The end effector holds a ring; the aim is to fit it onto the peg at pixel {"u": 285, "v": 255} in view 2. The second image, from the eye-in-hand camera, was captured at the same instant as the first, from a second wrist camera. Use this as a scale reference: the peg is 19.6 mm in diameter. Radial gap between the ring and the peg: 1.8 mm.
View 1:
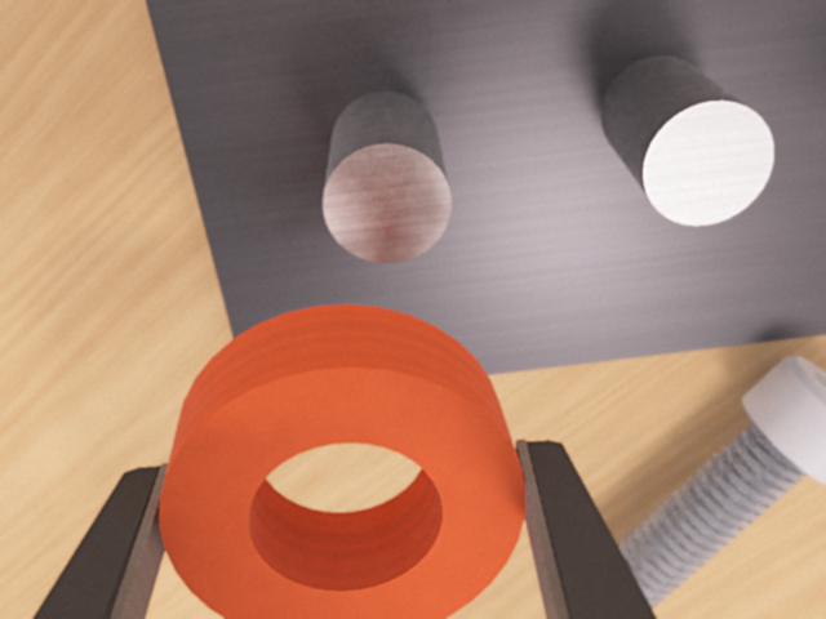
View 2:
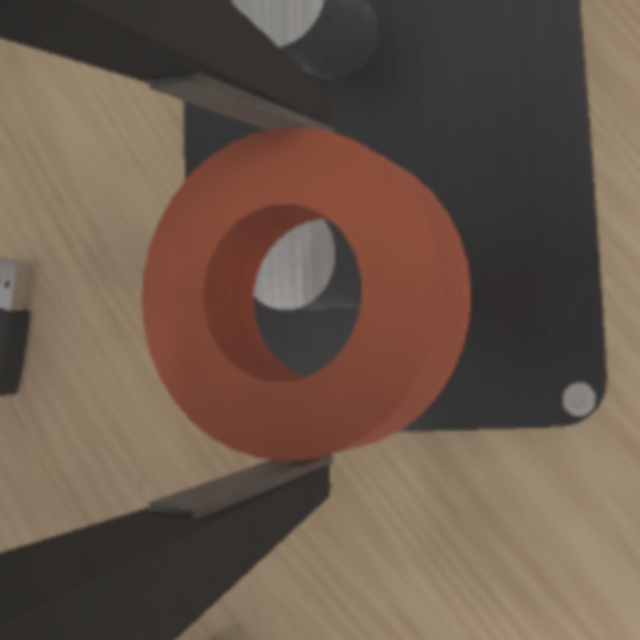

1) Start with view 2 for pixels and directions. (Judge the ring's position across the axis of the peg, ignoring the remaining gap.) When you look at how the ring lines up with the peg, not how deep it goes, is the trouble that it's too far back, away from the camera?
No
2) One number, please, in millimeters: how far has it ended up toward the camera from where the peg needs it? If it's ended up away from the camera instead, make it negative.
+21.7 mm
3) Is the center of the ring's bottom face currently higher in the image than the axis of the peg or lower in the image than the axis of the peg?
lower
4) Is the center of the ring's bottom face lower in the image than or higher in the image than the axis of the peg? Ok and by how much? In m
lower, 0.0067 m
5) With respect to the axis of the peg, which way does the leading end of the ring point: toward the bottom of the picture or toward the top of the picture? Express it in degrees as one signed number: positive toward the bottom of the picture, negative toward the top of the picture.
4
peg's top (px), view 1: (387, 205)
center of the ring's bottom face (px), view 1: (343, 445)
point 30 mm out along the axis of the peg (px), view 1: (390, 299)
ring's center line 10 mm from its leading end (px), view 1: (345, 495)
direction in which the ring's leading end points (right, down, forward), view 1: [-0.10, -0.48, 0.87]
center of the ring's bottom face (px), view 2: (324, 299)
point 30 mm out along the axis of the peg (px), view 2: (200, 247)
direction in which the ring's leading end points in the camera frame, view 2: [0.24, 0.06, 0.97]
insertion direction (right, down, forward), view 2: [0.24, 0.00, 0.97]
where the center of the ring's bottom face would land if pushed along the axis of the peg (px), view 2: (396, 298)
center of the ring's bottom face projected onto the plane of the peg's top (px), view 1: (349, 329)
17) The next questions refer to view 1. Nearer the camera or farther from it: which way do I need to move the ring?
Nearer the camera.
